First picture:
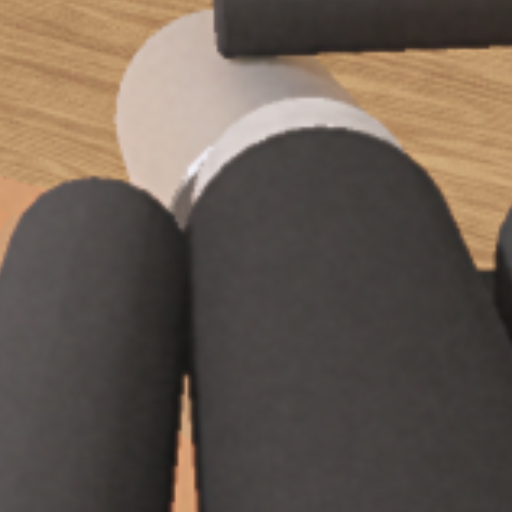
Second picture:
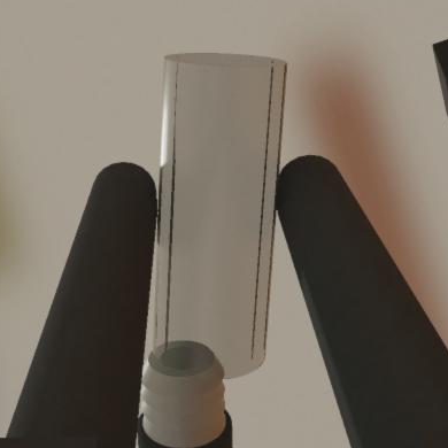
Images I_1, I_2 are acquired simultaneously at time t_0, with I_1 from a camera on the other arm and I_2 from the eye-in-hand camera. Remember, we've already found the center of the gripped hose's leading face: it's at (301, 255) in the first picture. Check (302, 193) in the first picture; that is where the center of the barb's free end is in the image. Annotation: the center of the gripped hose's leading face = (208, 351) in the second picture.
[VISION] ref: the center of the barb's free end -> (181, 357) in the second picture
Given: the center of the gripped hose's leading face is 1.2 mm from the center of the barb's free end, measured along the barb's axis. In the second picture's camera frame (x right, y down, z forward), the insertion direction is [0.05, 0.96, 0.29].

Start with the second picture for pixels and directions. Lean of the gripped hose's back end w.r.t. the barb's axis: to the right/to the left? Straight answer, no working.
Right
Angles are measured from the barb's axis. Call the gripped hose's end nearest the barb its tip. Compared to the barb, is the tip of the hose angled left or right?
Left.
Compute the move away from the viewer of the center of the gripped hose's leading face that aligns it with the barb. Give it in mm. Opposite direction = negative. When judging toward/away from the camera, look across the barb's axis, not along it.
0.1
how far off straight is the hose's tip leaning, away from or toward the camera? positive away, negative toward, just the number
-3.7°
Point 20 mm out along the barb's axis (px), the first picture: (281, 114)
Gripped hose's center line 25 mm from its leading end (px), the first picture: (258, 178)
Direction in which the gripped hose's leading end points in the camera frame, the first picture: [0.08, 0.19, -0.98]
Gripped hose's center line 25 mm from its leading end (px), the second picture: (216, 218)
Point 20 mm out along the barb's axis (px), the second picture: (176, 256)
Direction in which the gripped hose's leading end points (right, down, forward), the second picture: [-0.04, 0.97, 0.23]
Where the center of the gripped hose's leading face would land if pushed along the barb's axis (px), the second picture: (208, 357)
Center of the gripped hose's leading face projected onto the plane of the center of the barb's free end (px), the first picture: (303, 261)
